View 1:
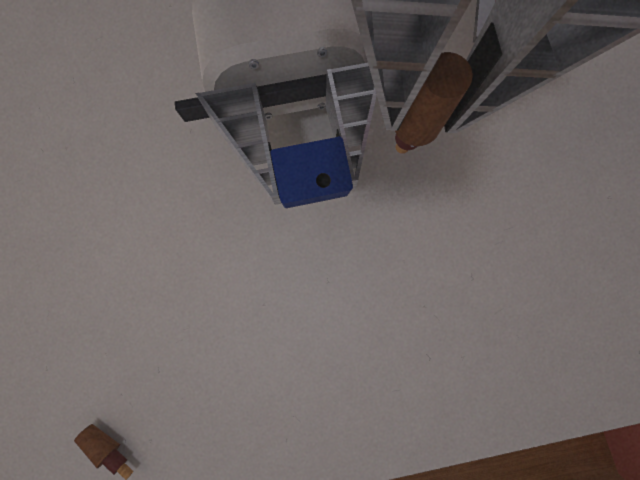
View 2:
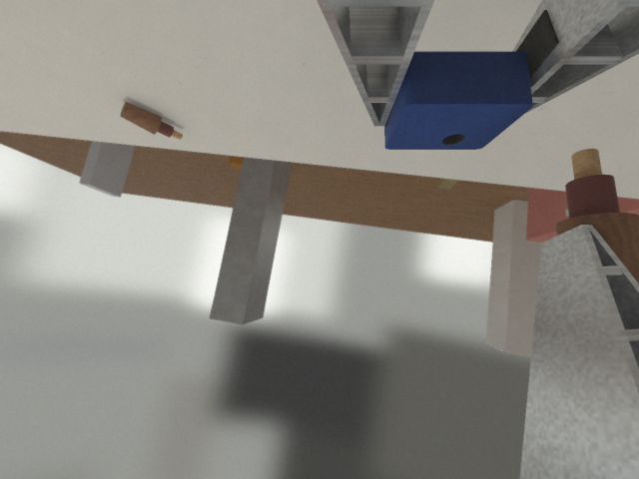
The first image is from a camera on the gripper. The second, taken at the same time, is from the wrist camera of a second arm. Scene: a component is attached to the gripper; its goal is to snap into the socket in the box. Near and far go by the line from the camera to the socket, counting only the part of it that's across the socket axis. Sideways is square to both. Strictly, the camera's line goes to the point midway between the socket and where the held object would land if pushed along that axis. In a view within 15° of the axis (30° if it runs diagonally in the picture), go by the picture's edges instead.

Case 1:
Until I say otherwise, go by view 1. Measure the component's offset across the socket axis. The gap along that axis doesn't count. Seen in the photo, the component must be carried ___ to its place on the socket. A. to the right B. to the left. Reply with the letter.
B

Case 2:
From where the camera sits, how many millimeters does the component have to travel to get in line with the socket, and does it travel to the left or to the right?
35.3 mm, to the left

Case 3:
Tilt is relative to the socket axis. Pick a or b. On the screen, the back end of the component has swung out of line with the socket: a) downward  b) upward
b

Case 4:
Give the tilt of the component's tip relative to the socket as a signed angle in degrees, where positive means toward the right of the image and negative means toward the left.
+4°

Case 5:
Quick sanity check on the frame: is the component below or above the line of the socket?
Above

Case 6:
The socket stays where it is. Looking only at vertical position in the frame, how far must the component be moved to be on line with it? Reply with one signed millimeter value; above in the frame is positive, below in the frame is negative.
-13.6 mm

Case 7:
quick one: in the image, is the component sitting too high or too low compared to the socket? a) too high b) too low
a
